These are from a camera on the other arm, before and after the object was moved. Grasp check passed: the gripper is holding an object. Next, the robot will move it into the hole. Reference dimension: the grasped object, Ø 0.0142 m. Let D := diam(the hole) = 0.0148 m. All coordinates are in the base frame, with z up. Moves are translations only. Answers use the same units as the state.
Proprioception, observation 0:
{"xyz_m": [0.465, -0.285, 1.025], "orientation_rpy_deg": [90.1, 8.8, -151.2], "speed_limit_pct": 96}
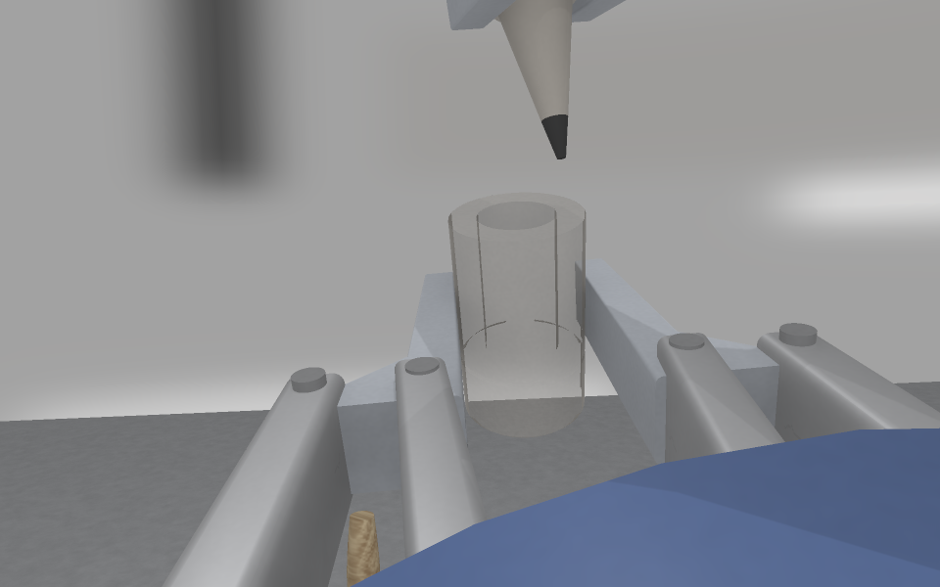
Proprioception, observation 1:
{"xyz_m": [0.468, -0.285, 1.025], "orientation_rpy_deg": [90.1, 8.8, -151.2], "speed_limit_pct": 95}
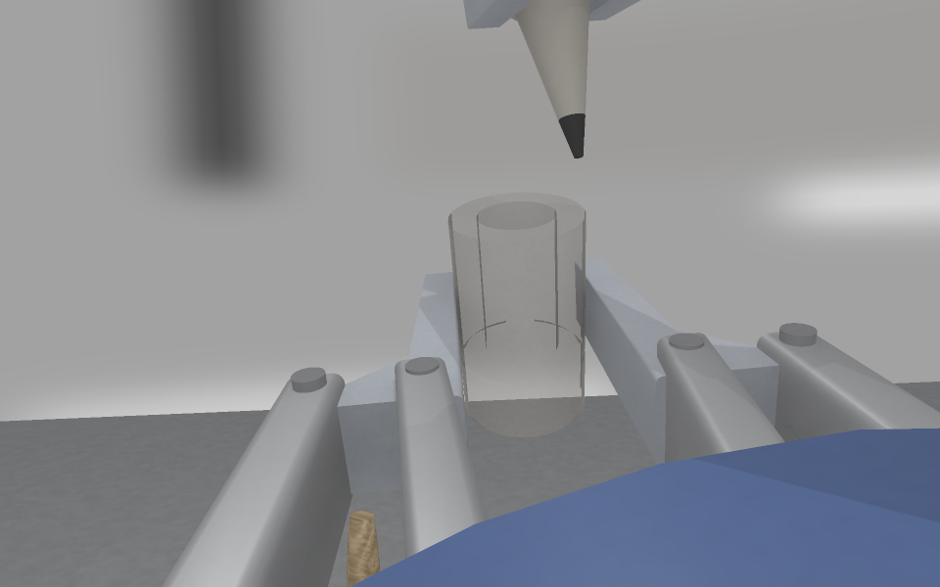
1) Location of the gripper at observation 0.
[0.465, -0.285, 1.025]
